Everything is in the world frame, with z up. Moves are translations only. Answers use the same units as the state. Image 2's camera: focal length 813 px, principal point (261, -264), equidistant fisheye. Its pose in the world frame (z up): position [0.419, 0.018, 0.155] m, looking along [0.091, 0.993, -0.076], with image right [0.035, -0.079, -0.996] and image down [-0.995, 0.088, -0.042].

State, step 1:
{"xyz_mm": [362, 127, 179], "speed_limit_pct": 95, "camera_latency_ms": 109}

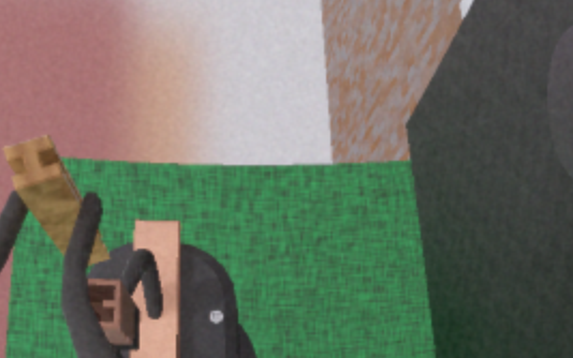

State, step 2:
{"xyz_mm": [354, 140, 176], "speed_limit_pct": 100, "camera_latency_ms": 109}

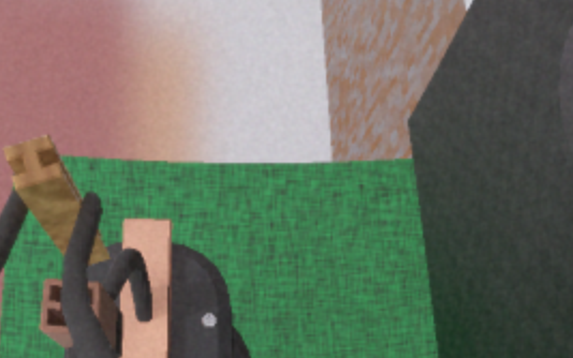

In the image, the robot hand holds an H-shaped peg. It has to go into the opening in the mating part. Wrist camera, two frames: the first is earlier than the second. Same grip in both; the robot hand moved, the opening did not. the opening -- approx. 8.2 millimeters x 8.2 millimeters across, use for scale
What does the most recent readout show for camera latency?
109 ms

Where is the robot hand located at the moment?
[354, 140, 176]

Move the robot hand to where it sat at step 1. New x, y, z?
[362, 127, 179]

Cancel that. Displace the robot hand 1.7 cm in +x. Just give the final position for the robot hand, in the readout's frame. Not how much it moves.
[371, 140, 176]
